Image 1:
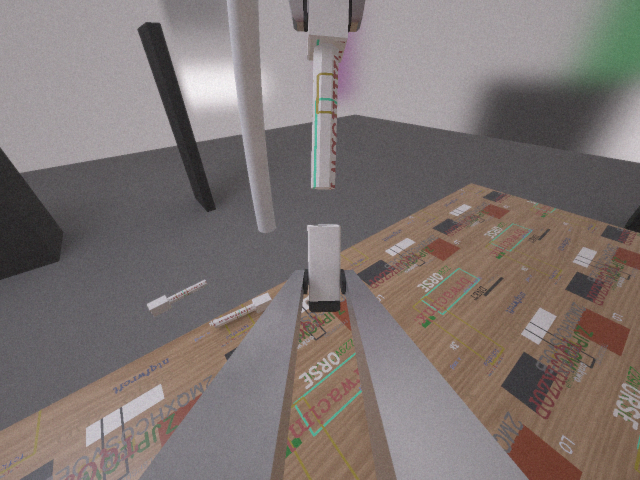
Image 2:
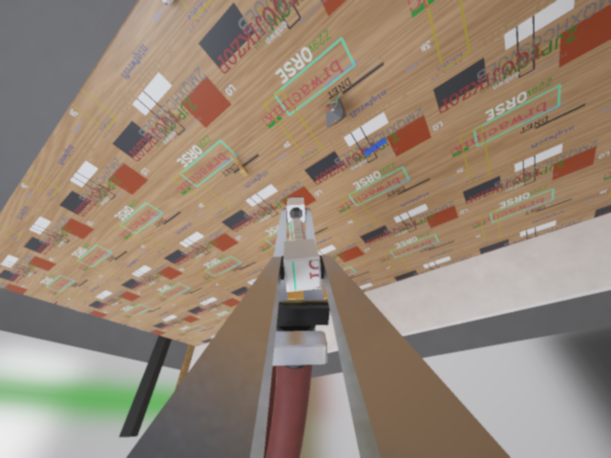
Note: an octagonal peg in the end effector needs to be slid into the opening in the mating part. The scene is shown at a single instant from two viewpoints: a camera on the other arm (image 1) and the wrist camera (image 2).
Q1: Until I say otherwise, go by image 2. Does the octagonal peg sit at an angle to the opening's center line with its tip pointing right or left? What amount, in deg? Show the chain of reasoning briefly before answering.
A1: Tip at (296, 224)
50 mm back along its center line: (298, 245)
If it were straight, that would be at (296, 247)
The difference has a component of 2.6 px right
At about 1.55 px/mm, that's 2.6 / 1.55 = 1.7 mm
Its tail end leans asin(1.7 / 50) = 2° that way, so its tip points left
=> 2° left
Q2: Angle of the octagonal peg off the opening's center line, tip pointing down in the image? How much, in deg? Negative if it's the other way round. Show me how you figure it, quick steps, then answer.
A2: Tip at (296, 224)
50 mm back along its center line: (298, 245)
If it were straight, that would be at (296, 247)
The difference has a component of 1.6 px up in the image
At about 1.44 px/mm, that's 1.6 / 1.44 = 1.1 mm
Its tail end leans asin(1.1 / 50) = 1° that way, so its tip points down in the image
=> 1
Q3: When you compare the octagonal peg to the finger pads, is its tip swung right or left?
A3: left
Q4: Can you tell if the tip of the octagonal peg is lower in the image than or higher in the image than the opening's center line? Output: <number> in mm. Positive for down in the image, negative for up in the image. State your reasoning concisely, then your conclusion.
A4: Tip at (296, 224), opening at (296, 213)
Gap along the axis ≈ 18.6 mm
Pushed straight in, it lands at (296, 218)
Its miss has a component of 5.1 px down in the image
Scale that way ≈ 1.06 px/mm
Offset = 5.1 / 1.06 = 4.8 mm
=> 4.8
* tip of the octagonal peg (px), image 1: (322, 188)
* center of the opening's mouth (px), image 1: (323, 225)
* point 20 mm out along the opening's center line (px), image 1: (322, 186)
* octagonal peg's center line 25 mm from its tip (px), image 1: (324, 135)
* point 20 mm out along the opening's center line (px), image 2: (296, 219)
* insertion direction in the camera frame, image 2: [-0.04, -0.31, 0.95]
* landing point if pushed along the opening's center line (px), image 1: (323, 226)
